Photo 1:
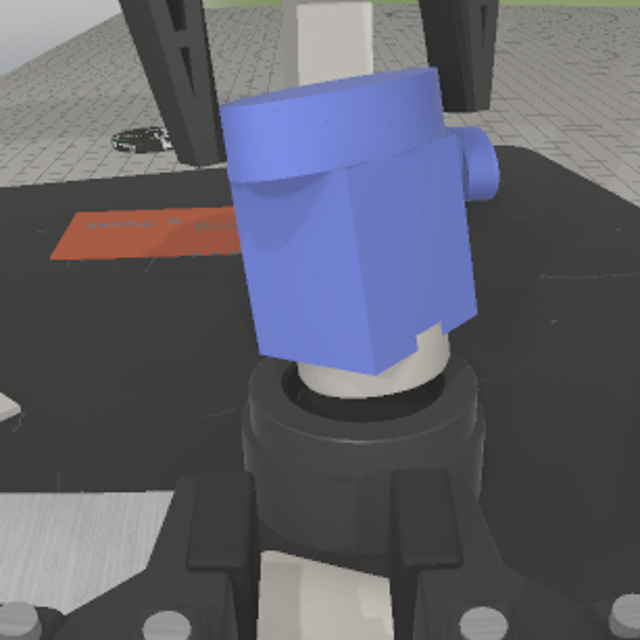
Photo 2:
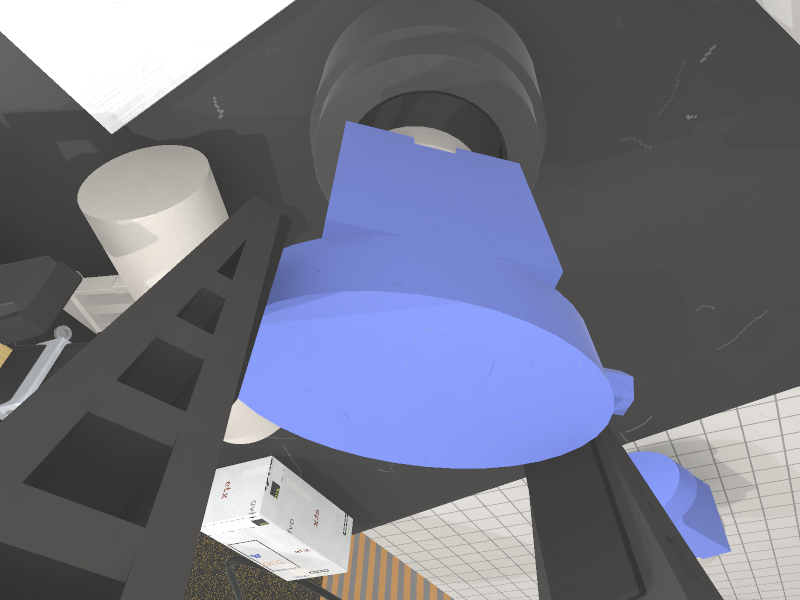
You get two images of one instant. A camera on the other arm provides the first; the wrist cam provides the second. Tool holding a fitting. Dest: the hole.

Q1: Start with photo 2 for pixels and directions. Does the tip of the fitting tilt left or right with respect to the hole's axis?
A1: left
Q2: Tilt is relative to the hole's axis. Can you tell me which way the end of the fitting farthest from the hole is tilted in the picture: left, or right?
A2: Right
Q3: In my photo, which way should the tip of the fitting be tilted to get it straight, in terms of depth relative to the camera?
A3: Toward the camera
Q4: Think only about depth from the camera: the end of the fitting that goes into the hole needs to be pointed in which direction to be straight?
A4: Toward the camera
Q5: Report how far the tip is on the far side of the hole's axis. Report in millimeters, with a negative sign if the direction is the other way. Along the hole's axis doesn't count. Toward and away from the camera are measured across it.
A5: 4
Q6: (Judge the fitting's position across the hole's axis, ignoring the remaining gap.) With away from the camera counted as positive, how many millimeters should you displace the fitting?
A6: -4 mm
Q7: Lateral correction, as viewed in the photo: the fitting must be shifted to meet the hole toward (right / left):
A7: Right
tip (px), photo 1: (375, 368)
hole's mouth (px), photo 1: (363, 379)
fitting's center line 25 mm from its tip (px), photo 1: (358, 249)
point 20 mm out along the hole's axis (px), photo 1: (363, 292)
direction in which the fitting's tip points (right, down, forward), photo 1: [0.14, 0.97, 0.18]
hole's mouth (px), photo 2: (425, 167)
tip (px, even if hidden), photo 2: (413, 195)
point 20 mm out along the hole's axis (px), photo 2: (423, 227)
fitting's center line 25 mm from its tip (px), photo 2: (416, 258)
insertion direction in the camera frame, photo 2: [0.05, -0.72, 0.69]
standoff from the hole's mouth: 5 mm
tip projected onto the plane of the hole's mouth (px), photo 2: (414, 181)
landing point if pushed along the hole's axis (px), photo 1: (375, 388)
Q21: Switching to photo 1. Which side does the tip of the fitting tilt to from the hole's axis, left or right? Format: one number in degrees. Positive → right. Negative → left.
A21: 8
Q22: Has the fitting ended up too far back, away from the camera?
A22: No
